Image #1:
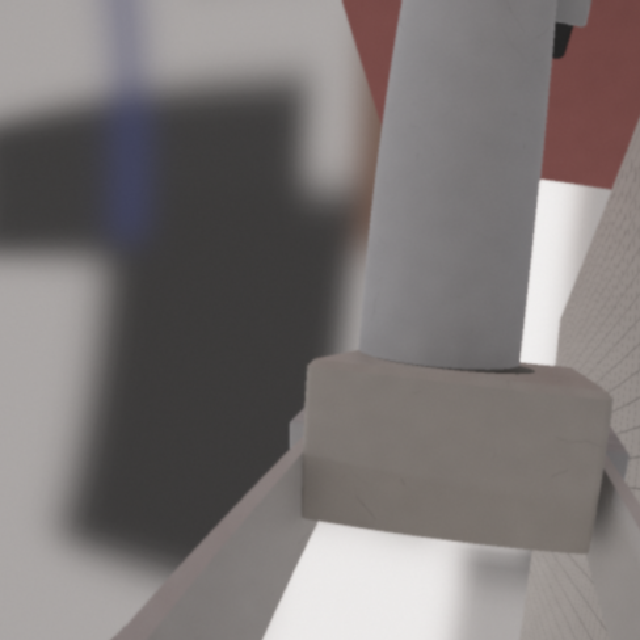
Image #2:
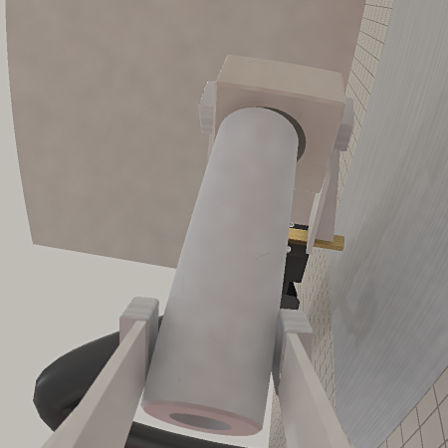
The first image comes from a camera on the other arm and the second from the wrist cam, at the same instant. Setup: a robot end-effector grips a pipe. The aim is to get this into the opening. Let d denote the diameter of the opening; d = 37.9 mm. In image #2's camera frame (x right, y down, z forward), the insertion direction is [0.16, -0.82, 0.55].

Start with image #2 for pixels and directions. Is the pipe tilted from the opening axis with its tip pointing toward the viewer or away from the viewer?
toward
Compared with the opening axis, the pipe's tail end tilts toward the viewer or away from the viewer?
away
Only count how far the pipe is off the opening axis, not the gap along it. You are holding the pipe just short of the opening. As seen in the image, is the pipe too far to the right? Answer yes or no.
No
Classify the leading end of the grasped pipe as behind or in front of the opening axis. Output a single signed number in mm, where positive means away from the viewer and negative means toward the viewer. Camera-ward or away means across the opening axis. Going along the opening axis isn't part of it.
-0.6
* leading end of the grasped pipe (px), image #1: (439, 354)
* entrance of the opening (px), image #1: (453, 362)
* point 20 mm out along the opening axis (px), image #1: (462, 275)
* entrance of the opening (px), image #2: (265, 141)
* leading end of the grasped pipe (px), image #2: (257, 140)
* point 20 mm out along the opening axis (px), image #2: (260, 167)
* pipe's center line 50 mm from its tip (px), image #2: (241, 221)
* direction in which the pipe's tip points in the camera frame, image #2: [0.17, -0.85, 0.50]
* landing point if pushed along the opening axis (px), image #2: (258, 138)
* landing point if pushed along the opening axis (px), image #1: (438, 360)
